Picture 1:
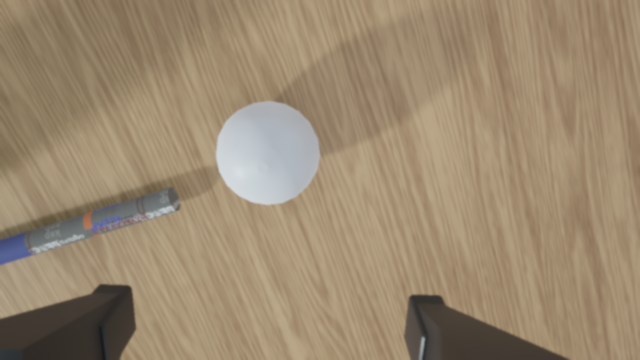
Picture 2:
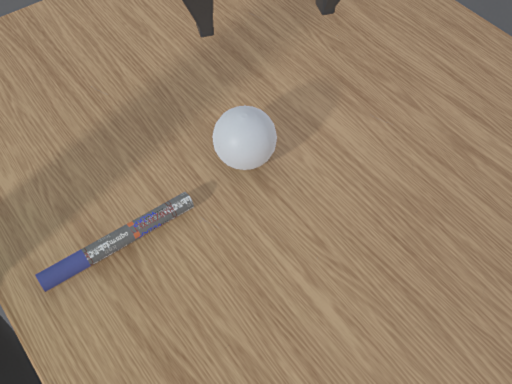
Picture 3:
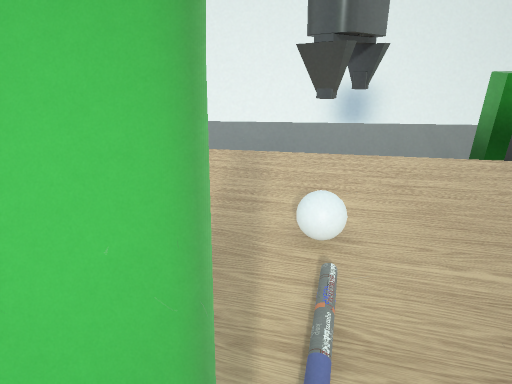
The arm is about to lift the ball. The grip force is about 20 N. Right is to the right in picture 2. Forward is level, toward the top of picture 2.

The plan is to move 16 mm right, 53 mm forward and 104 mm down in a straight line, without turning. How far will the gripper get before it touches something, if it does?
All the way
